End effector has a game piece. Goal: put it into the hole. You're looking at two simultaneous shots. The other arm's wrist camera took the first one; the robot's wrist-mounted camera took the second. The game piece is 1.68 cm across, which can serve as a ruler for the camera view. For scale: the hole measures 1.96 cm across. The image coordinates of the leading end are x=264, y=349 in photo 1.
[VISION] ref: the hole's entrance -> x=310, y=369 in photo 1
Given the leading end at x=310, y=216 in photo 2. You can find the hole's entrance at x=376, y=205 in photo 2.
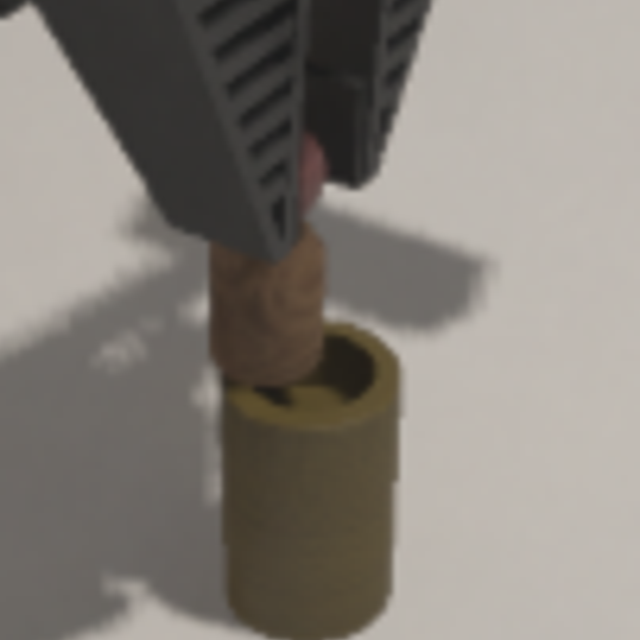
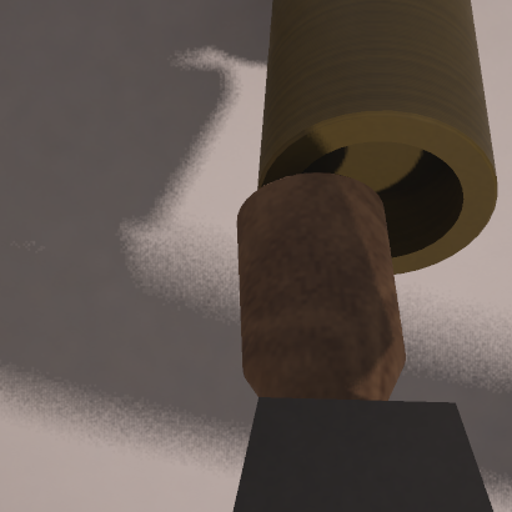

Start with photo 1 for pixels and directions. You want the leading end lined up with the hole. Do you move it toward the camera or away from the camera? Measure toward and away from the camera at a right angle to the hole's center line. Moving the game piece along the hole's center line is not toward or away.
Toward

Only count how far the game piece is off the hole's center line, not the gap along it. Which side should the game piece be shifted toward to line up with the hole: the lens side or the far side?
the lens side

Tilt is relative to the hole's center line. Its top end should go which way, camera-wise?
Away from the camera.

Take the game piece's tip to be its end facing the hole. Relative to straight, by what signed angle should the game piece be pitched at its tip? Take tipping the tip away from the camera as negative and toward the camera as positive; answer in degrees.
+8°

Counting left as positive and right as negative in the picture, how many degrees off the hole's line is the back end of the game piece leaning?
-2°

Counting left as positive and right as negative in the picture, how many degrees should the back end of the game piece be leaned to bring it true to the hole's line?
2°

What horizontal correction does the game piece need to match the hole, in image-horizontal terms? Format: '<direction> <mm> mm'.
right 6.8 mm

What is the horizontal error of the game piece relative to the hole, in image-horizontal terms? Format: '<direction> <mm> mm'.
left 6.8 mm

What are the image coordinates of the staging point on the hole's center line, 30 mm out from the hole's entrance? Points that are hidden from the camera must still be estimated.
x=312, y=196

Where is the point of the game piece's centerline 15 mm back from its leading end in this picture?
x=267, y=274

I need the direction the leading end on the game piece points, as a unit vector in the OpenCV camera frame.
[-0.11, 0.68, 0.72]

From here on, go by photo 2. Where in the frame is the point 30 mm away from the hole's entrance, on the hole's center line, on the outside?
x=383, y=444

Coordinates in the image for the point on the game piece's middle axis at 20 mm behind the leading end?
x=325, y=375

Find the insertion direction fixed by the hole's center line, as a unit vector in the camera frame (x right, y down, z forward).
[0.02, -0.81, 0.59]

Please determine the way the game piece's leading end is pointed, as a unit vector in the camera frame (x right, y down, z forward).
[-0.08, -0.86, 0.50]

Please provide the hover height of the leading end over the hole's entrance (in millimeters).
1.3 mm

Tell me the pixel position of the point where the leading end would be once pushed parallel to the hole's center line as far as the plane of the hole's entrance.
x=310, y=208

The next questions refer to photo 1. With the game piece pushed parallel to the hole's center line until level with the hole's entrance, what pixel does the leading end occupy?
x=264, y=356
